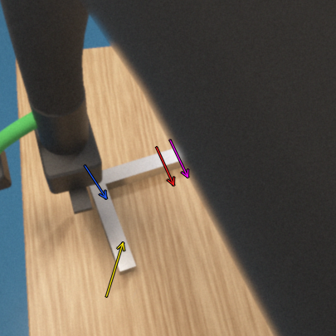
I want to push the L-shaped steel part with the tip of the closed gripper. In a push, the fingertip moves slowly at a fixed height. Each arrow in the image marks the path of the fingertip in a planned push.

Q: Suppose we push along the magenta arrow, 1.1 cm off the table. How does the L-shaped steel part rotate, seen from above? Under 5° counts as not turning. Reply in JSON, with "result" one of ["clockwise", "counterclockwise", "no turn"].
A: {"result": "clockwise"}

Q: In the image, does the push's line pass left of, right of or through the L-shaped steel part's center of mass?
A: Right of it

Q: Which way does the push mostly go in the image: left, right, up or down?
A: down
